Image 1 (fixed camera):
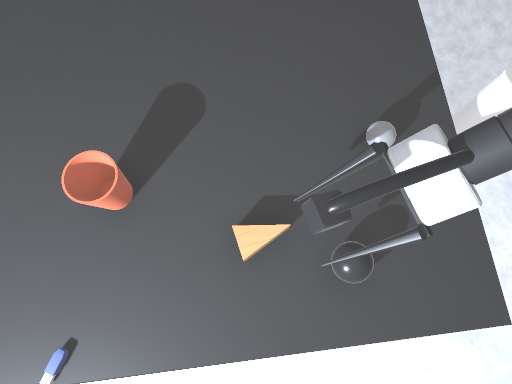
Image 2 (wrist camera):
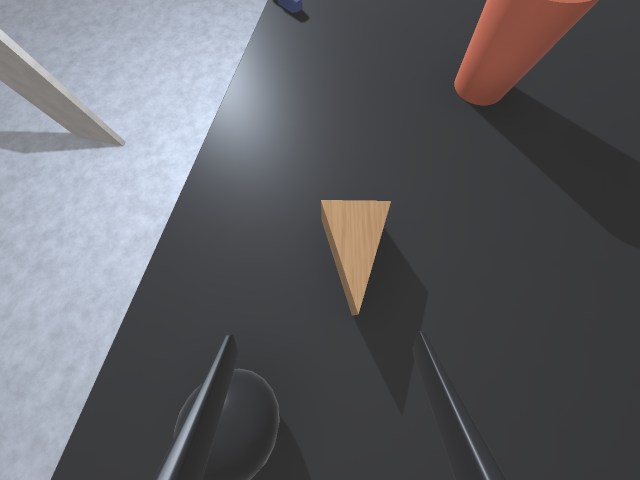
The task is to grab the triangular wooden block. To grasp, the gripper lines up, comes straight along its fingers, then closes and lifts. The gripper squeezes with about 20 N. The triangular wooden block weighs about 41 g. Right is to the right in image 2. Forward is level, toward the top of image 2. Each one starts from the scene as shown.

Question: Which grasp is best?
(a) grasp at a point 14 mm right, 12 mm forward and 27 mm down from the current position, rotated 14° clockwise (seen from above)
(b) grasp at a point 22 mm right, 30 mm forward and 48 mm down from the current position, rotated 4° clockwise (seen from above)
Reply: (b)

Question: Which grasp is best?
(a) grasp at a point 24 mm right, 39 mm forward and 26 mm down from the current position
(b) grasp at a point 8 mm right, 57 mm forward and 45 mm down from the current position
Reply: (b)

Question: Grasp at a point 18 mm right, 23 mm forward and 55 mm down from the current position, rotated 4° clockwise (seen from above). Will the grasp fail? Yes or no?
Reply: No

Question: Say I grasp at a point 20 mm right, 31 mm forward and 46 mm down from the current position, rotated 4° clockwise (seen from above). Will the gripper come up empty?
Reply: No

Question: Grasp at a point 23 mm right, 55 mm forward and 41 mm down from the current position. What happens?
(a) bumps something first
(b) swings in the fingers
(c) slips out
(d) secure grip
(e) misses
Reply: d

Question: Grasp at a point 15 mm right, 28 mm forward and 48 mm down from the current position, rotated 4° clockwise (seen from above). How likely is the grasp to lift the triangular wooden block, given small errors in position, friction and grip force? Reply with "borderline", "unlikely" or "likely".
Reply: likely

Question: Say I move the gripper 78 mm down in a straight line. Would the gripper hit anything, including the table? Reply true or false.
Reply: true

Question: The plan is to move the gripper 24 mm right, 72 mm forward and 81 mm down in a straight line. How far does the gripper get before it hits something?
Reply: About 85 mm
